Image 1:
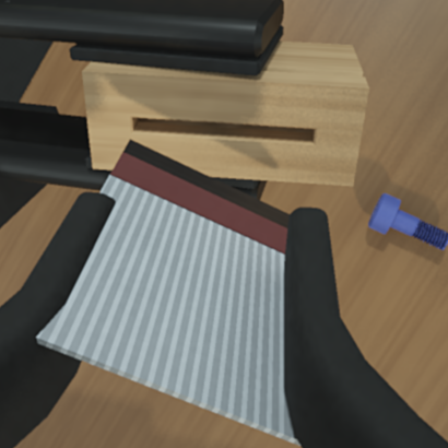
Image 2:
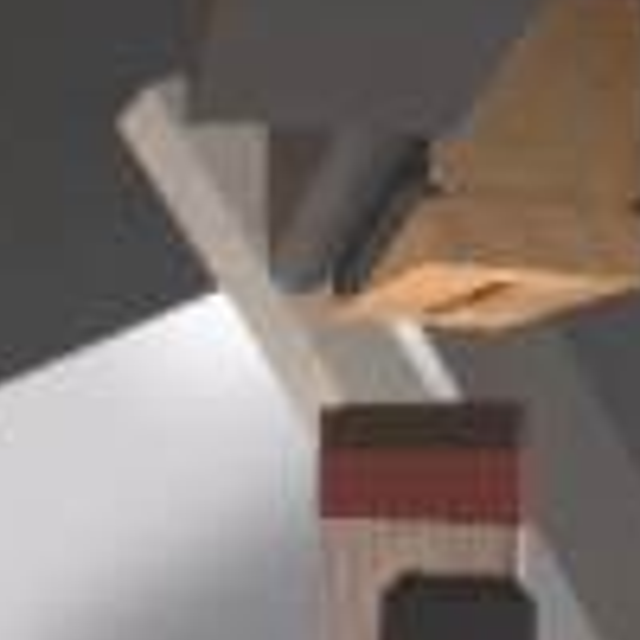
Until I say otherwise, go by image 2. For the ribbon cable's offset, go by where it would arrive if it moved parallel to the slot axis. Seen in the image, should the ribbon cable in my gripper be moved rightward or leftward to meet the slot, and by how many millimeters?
Rightward, 3.9 mm

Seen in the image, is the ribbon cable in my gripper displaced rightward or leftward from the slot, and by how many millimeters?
Leftward, 3.9 mm

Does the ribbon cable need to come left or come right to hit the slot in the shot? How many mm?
Right, 3.9 mm

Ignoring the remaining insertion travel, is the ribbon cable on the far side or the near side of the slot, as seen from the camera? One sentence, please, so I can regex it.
It is on the near side.

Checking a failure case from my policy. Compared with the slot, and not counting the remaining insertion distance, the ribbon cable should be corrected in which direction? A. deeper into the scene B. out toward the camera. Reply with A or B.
A

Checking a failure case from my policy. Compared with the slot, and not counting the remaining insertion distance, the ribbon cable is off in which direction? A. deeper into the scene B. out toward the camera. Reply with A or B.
B
